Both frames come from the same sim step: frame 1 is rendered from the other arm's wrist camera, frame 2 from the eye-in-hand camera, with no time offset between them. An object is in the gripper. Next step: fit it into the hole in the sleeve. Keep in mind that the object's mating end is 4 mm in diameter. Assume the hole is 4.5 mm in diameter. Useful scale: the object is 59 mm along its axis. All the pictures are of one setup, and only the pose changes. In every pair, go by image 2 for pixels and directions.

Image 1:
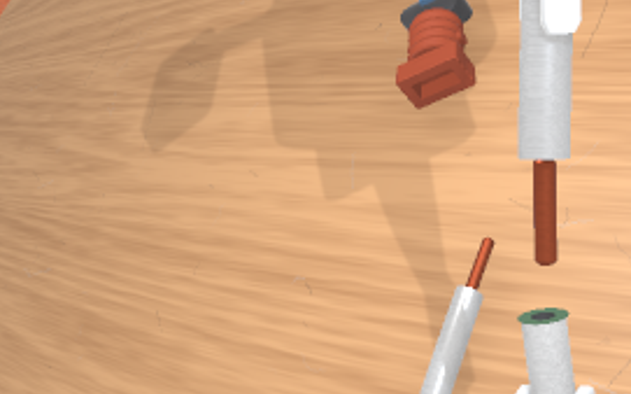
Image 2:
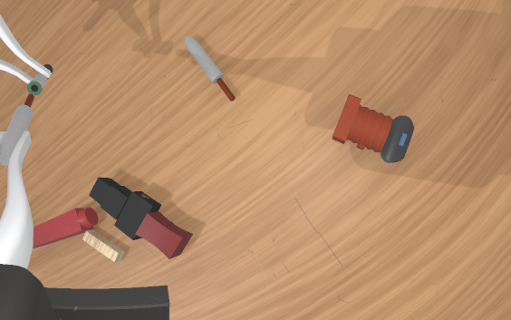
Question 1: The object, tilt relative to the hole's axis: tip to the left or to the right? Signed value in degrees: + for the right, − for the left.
-2

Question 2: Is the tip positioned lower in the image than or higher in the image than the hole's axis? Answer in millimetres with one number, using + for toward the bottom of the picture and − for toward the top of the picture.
1.6

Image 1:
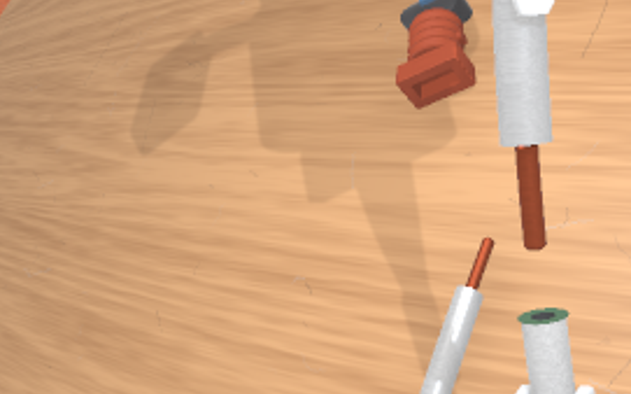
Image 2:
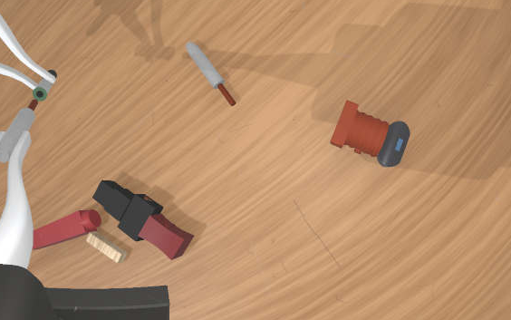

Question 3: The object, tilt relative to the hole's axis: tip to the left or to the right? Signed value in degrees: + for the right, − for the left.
0

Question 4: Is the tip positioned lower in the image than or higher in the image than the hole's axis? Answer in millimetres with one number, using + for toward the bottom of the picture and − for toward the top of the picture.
0.0
